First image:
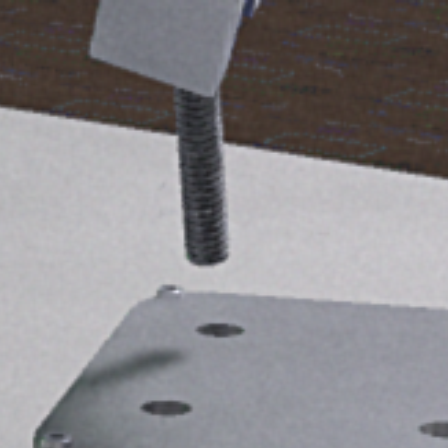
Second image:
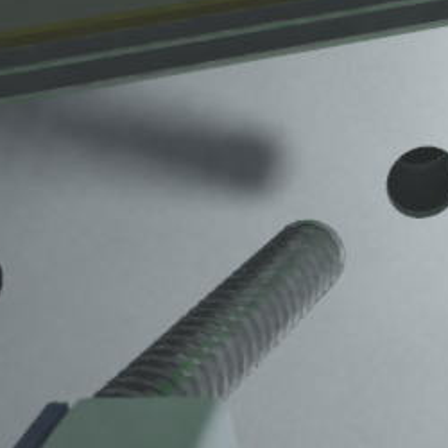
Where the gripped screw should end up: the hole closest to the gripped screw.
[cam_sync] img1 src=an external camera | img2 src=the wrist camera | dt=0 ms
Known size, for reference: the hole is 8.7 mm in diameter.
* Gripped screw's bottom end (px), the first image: (207, 255)
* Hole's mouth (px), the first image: (219, 330)
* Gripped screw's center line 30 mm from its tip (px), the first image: (198, 108)
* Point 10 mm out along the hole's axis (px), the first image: (221, 275)
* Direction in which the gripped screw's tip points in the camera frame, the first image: [0.05, 0.75, 0.66]
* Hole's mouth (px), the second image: (424, 182)
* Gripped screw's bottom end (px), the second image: (310, 254)
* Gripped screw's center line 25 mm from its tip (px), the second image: (177, 383)
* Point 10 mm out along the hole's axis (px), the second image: (426, 210)
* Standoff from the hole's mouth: 17 mm
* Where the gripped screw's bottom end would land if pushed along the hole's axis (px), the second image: (320, 201)
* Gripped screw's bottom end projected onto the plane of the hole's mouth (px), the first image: (205, 347)

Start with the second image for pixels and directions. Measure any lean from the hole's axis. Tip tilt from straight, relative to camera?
3° toward the camera.

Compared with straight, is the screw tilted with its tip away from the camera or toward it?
It's tilted with its tip toward the camera.

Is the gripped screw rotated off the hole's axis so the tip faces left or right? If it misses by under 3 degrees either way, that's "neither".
Right

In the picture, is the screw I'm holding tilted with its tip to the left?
No

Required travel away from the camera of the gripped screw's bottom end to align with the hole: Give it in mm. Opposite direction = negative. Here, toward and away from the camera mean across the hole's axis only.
-2

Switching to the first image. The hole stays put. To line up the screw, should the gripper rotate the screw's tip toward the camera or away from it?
Rotate the tip 20° toward the camera.
